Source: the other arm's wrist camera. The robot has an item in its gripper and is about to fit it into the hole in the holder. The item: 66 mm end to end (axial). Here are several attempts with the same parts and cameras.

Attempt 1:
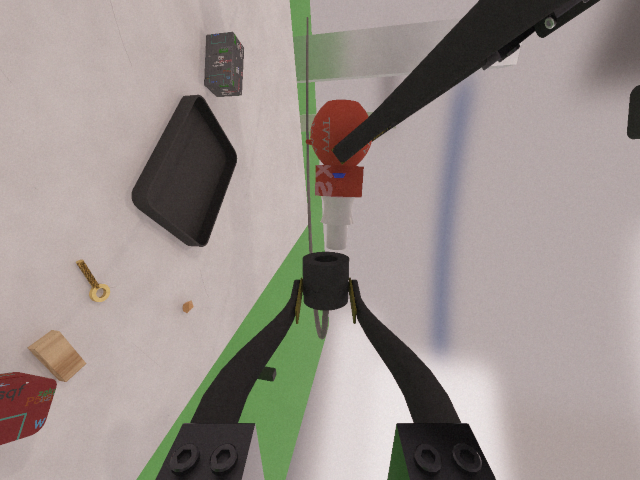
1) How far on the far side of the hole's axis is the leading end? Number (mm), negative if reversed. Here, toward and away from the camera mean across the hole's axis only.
0.4
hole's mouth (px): (325, 258)

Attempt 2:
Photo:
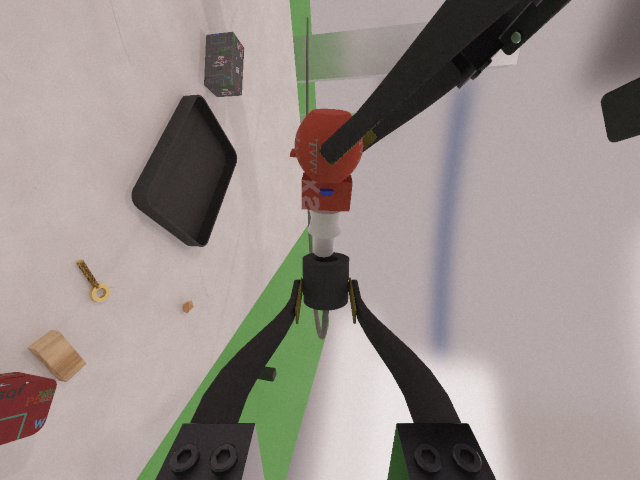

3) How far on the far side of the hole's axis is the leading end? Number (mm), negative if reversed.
2.8
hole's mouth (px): (325, 258)

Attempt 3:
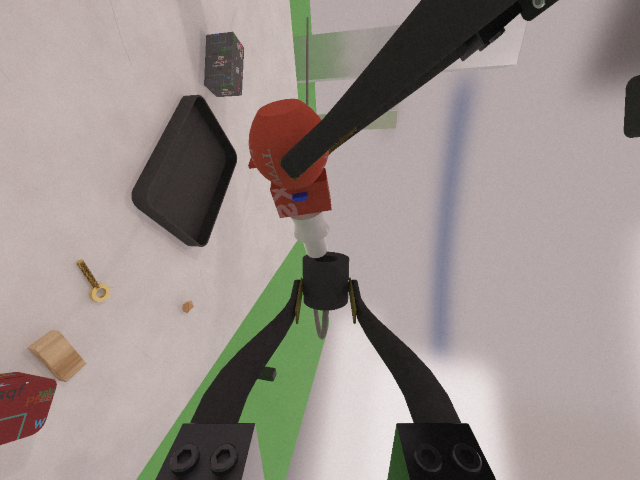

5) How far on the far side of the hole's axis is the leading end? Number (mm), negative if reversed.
-5.9
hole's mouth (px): (325, 258)
